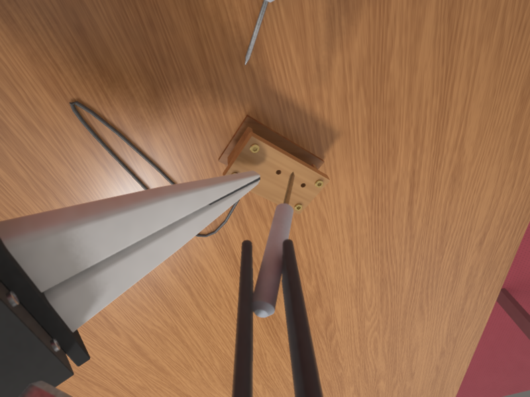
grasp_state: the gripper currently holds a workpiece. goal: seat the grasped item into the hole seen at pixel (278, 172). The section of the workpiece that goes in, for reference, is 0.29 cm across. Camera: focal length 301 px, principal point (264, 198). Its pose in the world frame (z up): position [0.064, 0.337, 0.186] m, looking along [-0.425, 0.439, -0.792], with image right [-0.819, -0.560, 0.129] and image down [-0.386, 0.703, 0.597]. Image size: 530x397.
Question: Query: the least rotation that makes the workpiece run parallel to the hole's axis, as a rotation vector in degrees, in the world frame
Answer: [11, -15, 0]

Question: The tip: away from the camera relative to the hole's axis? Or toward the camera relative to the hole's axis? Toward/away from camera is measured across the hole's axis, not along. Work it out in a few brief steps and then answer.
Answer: Tip at (293, 172), hole at (278, 172)
Gap along the axis ≈ 16.0 mm
Pushed straight in, it lands at (287, 158)
Its miss has a component of 10.0 px toward the camera
Scale that way ≈ 1.35 px/mm
Offset = 10.0 / 1.35 = 7.4 mm
Final answer: Toward

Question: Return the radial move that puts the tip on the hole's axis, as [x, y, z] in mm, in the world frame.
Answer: [-0.9, 11.1, 0.0]

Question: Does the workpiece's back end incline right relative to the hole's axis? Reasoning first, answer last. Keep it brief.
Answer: Tip at (293, 172)
50 mm back along its center line: (279, 231)
If it were straight, that would be at (316, 231)
The difference has a component of 34.5 px left
At about 2.25 px/mm, that's 34.5 / 2.25 = 15.3 mm
Its back end leans asin(15.3 / 50) = 18° that way, so its tip points right
Final answer: No

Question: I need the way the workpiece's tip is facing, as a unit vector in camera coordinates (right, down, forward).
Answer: [0.19, -0.60, 0.77]

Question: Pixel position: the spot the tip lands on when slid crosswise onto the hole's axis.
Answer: (283, 186)
